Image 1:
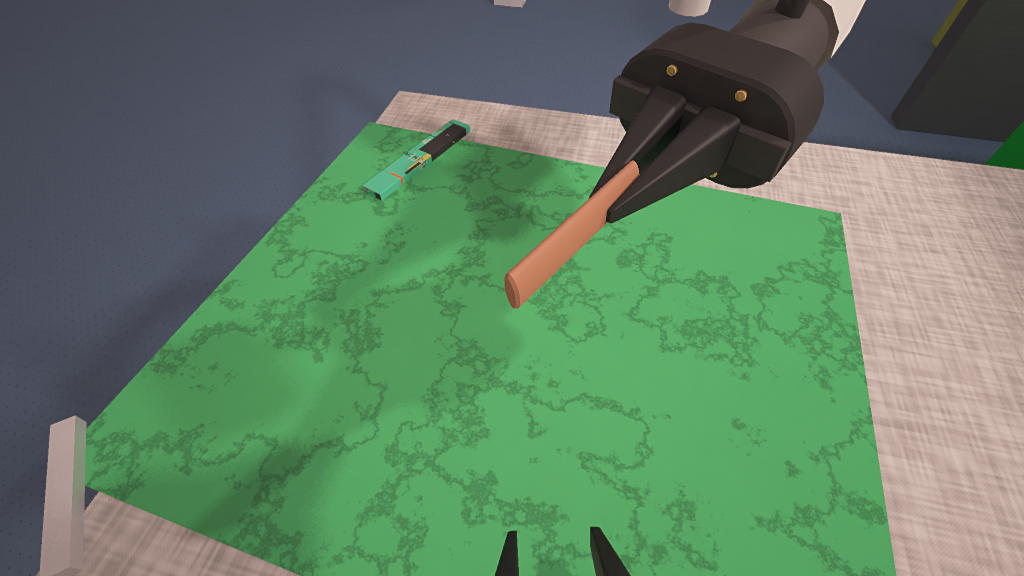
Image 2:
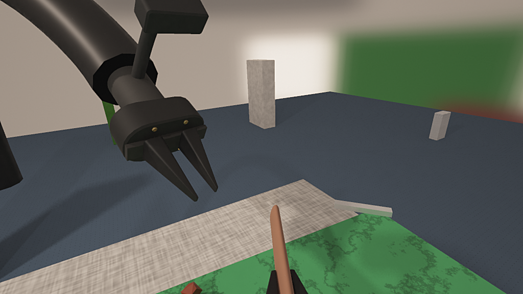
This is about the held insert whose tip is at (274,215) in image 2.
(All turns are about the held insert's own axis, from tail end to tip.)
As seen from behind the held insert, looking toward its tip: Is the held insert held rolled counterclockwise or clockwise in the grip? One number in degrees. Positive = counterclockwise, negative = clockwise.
-6
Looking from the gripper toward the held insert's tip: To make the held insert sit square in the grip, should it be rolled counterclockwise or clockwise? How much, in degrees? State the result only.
Counterclockwise, 6 deg
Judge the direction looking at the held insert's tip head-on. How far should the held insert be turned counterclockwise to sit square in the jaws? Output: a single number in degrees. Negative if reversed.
-6
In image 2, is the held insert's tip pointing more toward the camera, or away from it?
Away
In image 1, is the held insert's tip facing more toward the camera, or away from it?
Toward
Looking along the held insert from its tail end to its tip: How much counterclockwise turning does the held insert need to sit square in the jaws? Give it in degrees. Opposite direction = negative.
6
